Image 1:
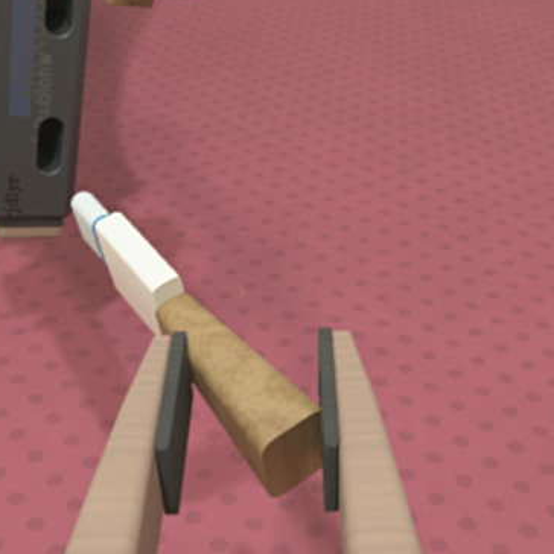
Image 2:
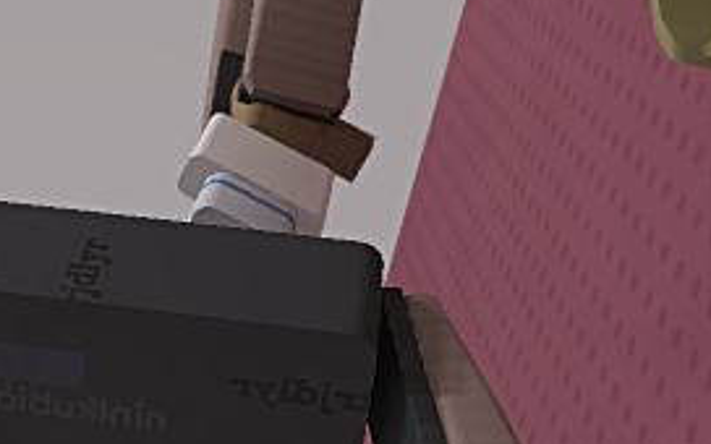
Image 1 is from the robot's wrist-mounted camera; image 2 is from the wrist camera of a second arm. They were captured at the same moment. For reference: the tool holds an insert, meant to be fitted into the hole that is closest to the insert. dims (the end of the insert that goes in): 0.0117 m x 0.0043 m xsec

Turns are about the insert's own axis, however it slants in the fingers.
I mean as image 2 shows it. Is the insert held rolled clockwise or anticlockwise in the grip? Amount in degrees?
clockwise, 4°
